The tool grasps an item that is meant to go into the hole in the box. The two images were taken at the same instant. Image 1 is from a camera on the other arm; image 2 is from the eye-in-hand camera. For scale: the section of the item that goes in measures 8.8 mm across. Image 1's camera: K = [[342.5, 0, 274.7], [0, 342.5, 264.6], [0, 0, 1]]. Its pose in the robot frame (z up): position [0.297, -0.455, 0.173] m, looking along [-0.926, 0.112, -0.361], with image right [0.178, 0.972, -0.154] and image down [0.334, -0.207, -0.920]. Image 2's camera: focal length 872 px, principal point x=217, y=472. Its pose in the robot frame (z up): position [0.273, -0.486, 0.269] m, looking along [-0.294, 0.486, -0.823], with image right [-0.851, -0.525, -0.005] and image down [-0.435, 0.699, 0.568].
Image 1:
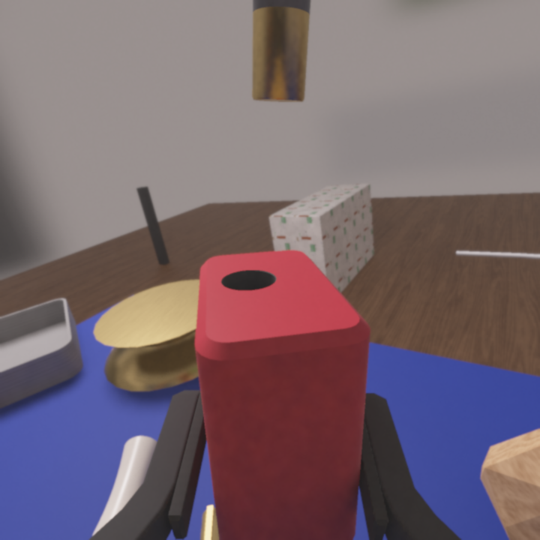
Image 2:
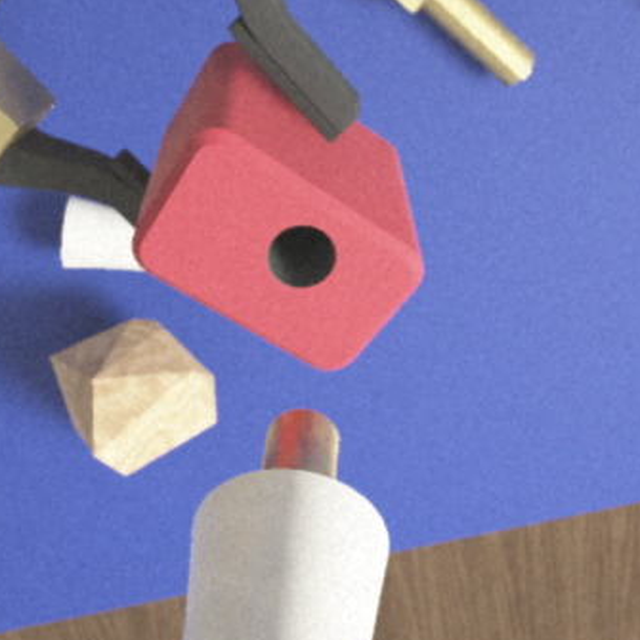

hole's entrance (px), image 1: x=248, y=279
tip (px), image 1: x=278, y=100
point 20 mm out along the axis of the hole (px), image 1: x=242, y=164
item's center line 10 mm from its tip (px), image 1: x=280, y=30
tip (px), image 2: x=302, y=436
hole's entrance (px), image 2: x=301, y=257
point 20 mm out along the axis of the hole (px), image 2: x=302, y=332
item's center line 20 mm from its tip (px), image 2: x=287, y=553
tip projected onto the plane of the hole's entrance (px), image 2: x=301, y=310
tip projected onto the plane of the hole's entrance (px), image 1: x=282, y=266

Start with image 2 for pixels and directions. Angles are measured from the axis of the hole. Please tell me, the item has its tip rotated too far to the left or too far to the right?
Too far to the right.

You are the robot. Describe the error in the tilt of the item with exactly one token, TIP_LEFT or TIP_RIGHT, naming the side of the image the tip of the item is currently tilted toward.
TIP_RIGHT

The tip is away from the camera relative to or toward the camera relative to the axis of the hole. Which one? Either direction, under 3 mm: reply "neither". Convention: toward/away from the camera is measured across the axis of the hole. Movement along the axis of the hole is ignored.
away

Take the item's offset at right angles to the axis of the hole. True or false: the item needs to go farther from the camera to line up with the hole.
False

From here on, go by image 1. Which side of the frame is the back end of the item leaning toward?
Right
